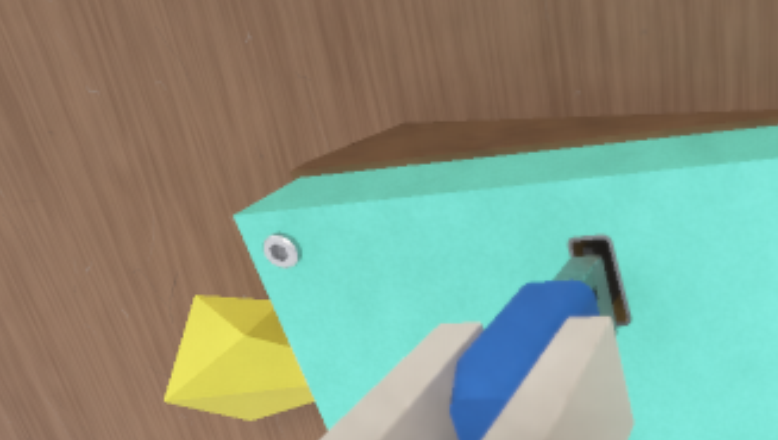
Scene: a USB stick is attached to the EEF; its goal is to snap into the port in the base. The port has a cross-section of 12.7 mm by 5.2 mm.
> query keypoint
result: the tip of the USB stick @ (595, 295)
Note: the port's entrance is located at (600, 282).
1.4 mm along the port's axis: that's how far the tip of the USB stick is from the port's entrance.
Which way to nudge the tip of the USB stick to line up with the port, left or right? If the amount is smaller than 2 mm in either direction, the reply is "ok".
ok
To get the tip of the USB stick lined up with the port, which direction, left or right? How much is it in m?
right, 0.0005 m
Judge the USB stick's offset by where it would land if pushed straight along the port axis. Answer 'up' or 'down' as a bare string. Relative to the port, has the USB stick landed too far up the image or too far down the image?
down
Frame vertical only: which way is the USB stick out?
Toward the bottom
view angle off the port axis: 30°
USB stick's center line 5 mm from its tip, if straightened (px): (584, 311)
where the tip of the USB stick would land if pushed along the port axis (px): (597, 291)
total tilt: 0°
